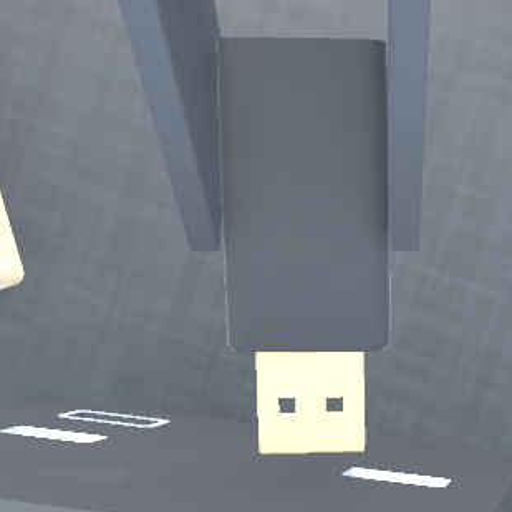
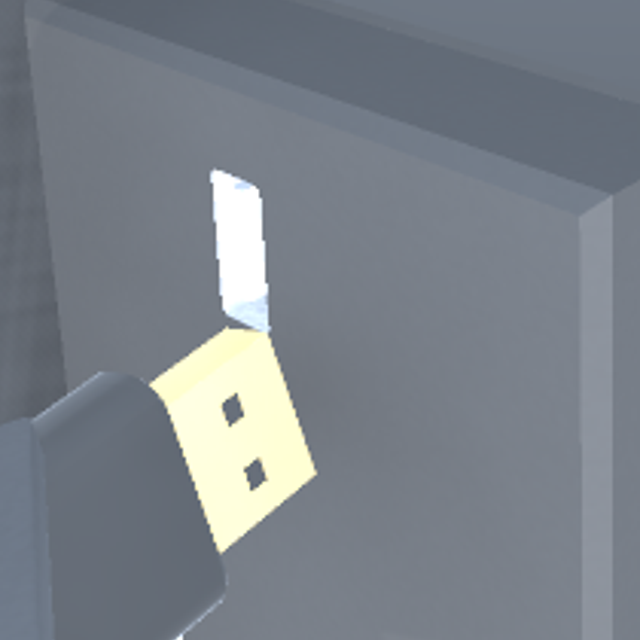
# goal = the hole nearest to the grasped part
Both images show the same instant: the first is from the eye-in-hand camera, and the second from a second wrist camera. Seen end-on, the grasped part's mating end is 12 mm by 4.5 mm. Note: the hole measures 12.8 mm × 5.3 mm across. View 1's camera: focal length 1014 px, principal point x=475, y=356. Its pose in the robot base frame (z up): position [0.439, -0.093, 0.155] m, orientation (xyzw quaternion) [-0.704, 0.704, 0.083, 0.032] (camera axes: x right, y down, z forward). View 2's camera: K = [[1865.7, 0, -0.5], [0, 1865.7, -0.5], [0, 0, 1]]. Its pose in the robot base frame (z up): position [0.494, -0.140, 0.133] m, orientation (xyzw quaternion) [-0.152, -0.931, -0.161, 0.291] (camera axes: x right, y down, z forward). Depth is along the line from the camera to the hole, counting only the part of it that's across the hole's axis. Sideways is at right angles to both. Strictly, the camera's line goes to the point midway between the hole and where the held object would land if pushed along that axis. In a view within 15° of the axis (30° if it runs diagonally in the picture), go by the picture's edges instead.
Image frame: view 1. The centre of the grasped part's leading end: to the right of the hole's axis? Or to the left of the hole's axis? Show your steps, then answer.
Tip at x=313, y=448, hole at x=396, y=477
Gap along the axis ≈ 3.6 mm
Pushed straight in, it lands at x=311, y=478
Its miss has a component of 85.5 px left
Scale that way ≈ 8.41 px/mm
Offset = 85.5 / 8.41 = 10.2 mm
=> Left
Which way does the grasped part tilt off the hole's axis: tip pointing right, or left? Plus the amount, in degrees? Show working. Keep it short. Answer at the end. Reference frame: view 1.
Tip at x=313, y=448
30 mm back along its center line: x=306, y=189
If it were straight, that would be at x=333, y=190
The difference has a component of 26.0 px left
At about 8.95 px/mm, that's 26.0 / 8.95 = 2.9 mm
Its back end leans asin(2.9 / 30) = 6° that way, so its tip points right
=> Right, 6 degrees
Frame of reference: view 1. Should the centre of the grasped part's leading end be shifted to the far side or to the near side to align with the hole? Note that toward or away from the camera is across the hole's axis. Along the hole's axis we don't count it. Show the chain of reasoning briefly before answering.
View 1: tip at x=313, y=448, hole at x=396, y=477
View 2: tip at x=272, y=399, hole at x=240, y=251
Let g be the gap along the axis, d the offset away from view 1's camera, and s the offset to the right in view 1
s ≈ -10.2 mm
In view 1 it looks 2.6 mm out along the axis: 0.98 g + 0.21 d + 0.01 s = 2.6
In view 2 it looks 2.8 mm out along the axis: 0.81 g + 0.55 d - 0.2 s = 2.8
Solving: g = 3.6 mm, d = -3.9 mm
=> Far side
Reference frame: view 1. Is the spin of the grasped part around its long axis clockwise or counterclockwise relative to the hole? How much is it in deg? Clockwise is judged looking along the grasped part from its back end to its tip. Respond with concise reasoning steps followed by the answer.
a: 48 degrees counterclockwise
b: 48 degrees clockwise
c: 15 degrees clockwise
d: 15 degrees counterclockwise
Across its tip, its midline runs from x=261, y=449 to x=364, y=447
Matched to the hole, that would run from x=264, y=445 to x=363, y=450
So it's rolled about 15° counterclockwise
=> d
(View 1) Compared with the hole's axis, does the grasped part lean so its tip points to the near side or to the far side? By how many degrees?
Far side, 4 degrees
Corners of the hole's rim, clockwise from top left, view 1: x=340, y=474, x=352, y=467, x=452, y=479, x=443, y=488
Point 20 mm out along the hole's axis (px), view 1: x=410, y=314
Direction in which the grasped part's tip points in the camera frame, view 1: [0.00, 0.98, 0.17]
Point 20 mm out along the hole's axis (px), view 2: x=36, y=351
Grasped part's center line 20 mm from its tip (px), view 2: x=86, y=543
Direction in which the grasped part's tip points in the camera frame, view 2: [0.73, -0.37, 0.58]
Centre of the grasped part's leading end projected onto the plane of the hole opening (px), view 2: x=306, y=381
